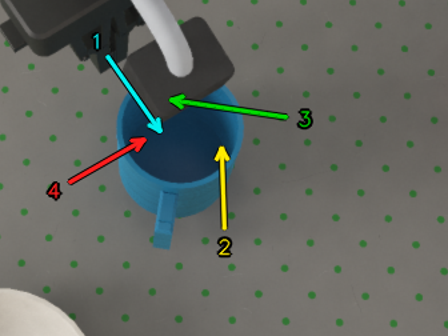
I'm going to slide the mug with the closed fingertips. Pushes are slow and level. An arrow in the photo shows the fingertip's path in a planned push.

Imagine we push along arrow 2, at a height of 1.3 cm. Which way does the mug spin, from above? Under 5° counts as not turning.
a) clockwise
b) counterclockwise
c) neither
b

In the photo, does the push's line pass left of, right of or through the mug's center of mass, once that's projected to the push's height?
Right of it

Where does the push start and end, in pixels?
From (224, 228) to (221, 148)
